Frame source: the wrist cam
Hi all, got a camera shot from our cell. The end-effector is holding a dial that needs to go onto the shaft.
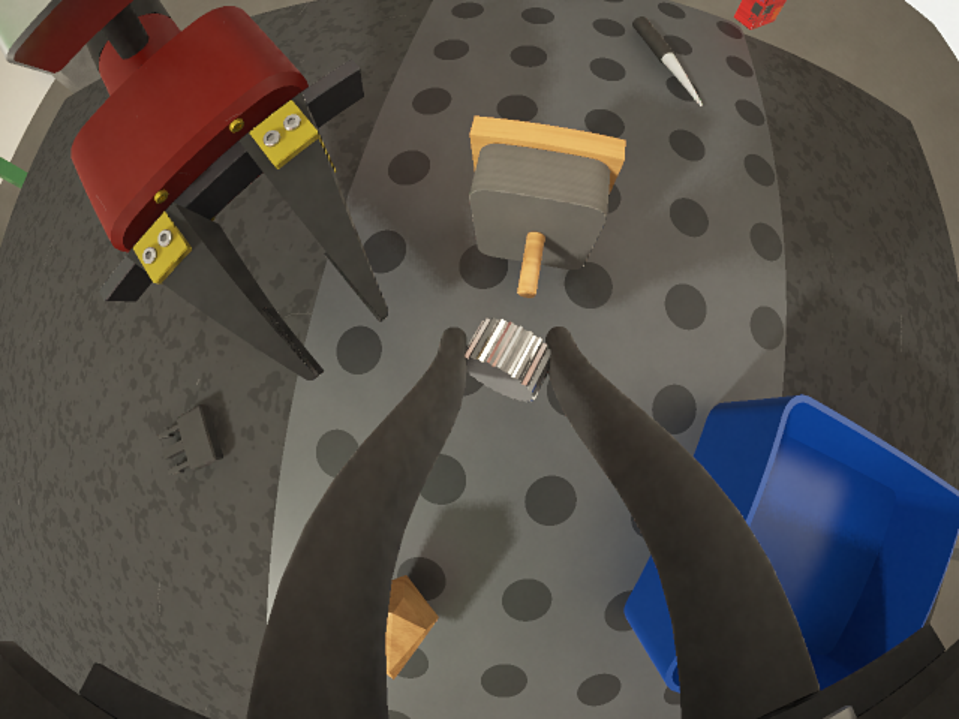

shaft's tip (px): x=526, y=295
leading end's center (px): x=517, y=342
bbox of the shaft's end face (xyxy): [518, 292, 534, 297]
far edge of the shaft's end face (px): x=525, y=297
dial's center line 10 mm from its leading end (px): x=502, y=369
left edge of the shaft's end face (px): x=518, y=293
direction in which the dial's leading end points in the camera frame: [0.48, -0.83, 0.29]
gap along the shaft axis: 16 mm
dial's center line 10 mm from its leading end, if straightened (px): x=511, y=374
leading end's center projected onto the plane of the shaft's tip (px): x=525, y=293
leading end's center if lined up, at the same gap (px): x=517, y=343
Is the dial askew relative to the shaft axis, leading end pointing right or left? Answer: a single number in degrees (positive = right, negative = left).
17
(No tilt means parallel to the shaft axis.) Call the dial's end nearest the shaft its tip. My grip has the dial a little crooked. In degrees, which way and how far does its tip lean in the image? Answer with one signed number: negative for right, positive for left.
-17°
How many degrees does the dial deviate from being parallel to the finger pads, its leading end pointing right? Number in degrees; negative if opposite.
29
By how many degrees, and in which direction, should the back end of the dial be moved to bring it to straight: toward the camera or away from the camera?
12°, away from the camera
